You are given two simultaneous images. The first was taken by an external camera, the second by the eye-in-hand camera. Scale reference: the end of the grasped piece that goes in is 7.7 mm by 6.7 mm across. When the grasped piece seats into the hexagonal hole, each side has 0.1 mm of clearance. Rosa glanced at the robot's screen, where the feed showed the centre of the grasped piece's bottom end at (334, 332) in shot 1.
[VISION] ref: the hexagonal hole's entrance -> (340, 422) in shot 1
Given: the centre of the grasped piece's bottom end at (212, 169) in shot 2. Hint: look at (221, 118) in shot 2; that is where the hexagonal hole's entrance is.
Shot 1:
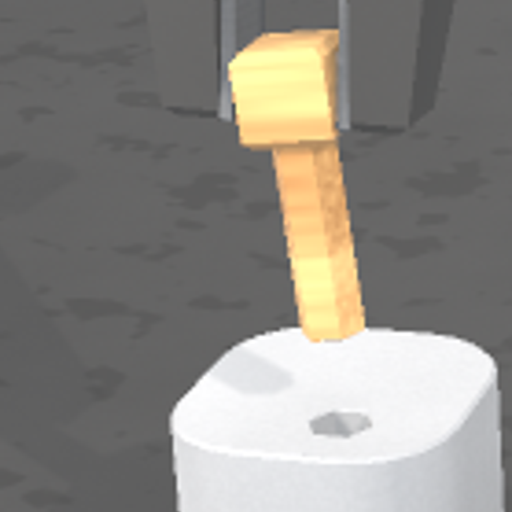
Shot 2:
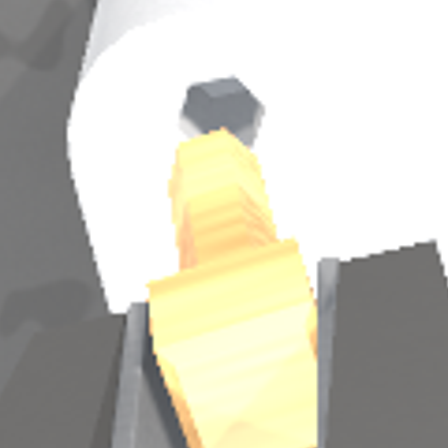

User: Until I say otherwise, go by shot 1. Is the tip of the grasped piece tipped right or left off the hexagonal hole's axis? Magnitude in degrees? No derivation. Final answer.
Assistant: Right, 5°
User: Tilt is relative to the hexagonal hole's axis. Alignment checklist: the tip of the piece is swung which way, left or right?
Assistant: right
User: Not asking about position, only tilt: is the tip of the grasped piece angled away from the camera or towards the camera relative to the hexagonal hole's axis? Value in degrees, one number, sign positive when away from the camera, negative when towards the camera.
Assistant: -5
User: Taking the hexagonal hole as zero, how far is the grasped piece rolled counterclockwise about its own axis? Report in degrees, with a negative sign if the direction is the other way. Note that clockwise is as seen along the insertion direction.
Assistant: 4
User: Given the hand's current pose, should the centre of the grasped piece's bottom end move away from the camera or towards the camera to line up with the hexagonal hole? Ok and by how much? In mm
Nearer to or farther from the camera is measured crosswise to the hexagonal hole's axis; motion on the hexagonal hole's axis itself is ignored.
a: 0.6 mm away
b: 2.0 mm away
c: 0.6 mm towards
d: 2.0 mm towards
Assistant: a
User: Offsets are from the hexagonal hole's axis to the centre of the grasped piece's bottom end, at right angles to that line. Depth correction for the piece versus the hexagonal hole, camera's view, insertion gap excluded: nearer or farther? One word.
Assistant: farther
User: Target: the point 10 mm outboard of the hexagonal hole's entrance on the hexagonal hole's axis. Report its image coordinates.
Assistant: (334, 345)
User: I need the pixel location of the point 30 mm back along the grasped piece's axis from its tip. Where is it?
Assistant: (294, 81)
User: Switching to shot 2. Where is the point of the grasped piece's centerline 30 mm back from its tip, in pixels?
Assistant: (251, 364)
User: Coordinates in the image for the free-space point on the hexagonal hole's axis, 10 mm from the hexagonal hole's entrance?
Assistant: (217, 166)
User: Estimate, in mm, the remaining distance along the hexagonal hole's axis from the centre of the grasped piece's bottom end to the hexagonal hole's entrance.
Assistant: 11.9 mm
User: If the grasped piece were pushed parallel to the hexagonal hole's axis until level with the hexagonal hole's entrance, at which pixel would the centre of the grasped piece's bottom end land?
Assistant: (216, 112)
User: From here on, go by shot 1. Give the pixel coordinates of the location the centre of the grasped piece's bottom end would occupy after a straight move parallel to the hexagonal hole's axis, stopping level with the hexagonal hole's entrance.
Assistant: (340, 425)
